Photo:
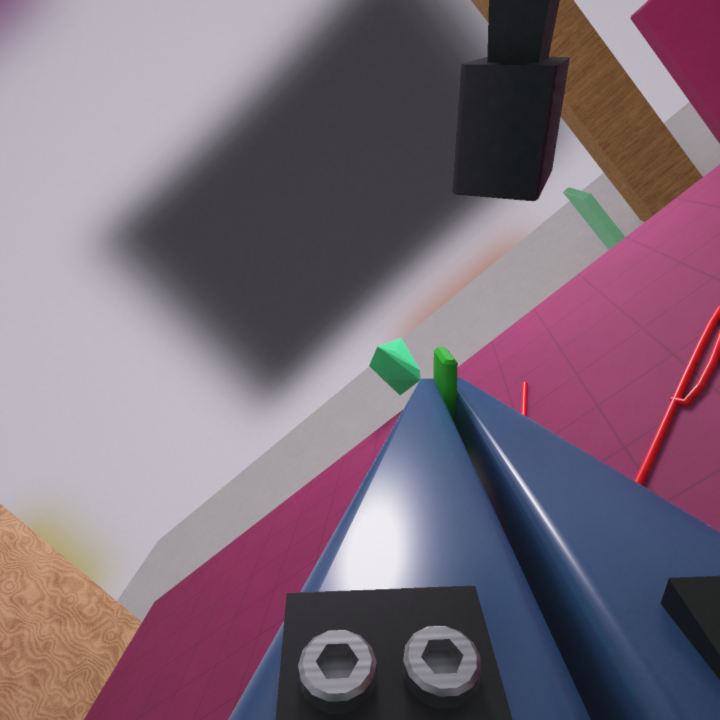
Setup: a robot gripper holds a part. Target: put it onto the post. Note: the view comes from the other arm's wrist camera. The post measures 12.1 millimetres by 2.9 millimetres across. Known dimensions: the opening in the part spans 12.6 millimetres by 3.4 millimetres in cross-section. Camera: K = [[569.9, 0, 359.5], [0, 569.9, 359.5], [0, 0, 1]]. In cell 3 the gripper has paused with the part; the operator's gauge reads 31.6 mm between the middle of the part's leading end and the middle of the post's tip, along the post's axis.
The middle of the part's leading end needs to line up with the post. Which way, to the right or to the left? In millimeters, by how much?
9.7 mm left
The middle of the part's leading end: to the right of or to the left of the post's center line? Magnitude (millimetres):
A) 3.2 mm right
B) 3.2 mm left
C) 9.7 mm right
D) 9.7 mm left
C
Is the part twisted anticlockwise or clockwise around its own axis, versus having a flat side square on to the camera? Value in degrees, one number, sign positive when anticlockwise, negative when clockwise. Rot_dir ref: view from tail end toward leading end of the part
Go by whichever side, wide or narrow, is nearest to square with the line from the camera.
-8
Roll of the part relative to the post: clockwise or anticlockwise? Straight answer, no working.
Clockwise
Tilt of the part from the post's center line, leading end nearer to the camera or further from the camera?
Further
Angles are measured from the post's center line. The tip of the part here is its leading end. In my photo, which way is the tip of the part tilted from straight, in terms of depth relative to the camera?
Away from the camera
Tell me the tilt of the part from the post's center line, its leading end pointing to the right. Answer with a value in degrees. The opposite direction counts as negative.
-3
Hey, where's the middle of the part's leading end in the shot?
(505, 182)
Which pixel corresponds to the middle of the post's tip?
(445, 352)
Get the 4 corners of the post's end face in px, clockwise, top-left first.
(437, 346), (444, 346), (454, 359), (446, 359)
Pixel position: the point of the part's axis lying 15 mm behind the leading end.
(515, 88)
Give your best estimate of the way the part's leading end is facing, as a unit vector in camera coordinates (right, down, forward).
[0.01, 0.86, 0.51]
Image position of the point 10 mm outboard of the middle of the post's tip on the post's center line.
(446, 301)
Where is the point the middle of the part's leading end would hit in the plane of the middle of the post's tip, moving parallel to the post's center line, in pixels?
(496, 354)
